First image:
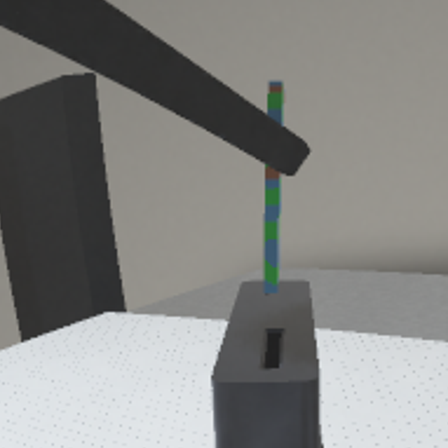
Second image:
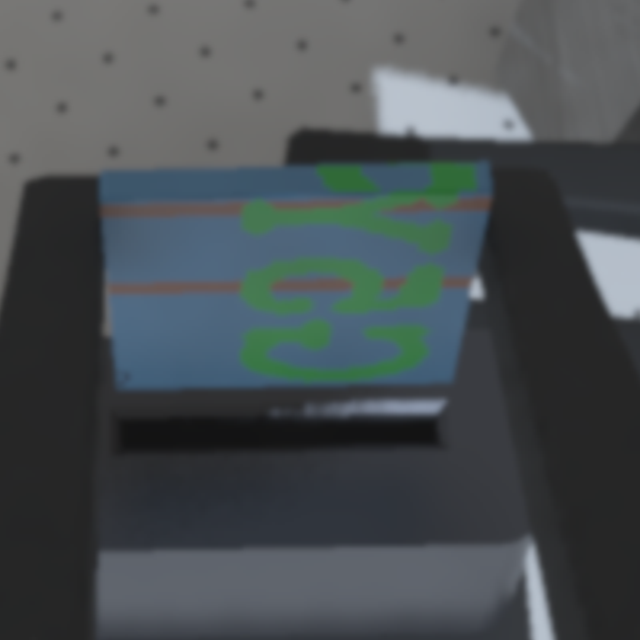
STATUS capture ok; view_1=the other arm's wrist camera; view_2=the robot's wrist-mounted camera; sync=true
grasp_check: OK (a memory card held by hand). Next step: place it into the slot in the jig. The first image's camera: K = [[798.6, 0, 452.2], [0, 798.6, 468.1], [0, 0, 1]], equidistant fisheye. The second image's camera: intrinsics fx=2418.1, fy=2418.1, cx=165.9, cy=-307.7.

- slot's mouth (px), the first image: (272, 347)
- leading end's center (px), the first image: (272, 280)
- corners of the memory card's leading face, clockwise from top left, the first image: (268, 268), (279, 268), (277, 293), (263, 294)
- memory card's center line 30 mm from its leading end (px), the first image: (277, 97)
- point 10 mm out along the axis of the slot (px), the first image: (272, 288)
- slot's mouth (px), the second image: (279, 427)
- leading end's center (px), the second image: (283, 372)
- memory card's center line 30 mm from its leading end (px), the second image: (294, 194)
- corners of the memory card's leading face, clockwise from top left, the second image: (117, 361), (449, 355), (451, 383), (117, 390)
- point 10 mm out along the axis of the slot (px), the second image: (282, 380)
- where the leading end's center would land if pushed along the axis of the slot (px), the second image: (279, 427)
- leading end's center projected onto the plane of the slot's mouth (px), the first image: (272, 347)
